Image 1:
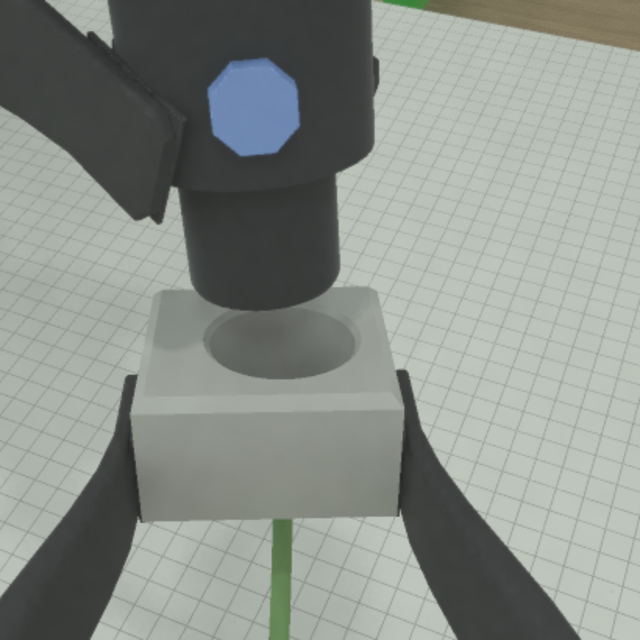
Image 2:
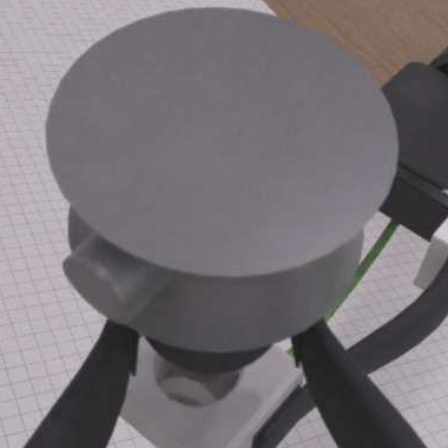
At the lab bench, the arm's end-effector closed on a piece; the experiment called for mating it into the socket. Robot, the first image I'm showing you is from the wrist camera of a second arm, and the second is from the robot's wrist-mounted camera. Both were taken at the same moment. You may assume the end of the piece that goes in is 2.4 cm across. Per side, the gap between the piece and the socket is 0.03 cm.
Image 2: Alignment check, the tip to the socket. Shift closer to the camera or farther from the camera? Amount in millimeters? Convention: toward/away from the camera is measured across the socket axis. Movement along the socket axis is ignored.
0 mm
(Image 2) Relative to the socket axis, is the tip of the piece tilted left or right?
left
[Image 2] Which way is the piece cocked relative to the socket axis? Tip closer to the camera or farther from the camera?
farther
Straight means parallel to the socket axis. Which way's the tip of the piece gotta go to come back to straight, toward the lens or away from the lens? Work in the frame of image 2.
Toward
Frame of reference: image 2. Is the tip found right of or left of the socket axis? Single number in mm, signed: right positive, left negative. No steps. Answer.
3
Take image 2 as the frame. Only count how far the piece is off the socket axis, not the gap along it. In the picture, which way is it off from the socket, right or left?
right
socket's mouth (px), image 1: [282, 336]
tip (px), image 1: [265, 277]
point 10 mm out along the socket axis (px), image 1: [281, 283]
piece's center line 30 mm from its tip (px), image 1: [248, 89]
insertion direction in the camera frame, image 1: [0.00, 0.84, 0.54]
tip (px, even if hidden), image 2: [208, 342]
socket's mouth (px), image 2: [197, 362]
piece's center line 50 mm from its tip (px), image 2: [216, 238]
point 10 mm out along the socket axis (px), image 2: [196, 346]
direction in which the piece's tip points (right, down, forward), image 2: [-0.07, 0.52, 0.85]
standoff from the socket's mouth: 12 mm
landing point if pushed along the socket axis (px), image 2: [208, 362]
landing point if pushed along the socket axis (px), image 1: [267, 343]
